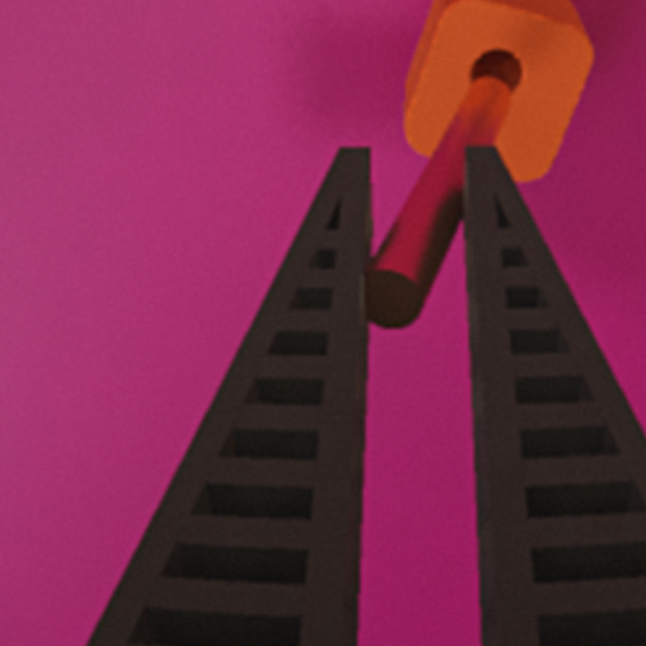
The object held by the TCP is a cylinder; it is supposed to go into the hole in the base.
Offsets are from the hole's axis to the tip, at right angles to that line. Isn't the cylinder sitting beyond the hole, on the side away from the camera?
Yes

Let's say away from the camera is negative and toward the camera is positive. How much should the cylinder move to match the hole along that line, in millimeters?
+0.9 mm

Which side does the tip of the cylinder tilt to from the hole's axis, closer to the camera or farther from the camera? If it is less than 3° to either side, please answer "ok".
farther

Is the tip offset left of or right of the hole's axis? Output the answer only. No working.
left

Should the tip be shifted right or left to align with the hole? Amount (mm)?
right, 2.0 mm
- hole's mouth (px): (497, 74)
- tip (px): (489, 99)
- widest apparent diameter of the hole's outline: 52 px
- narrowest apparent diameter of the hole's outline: 48 px
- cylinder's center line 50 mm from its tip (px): (419, 238)
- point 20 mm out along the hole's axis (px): (506, 123)
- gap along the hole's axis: 7.5 mm
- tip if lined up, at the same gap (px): (500, 91)
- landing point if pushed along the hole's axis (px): (486, 81)
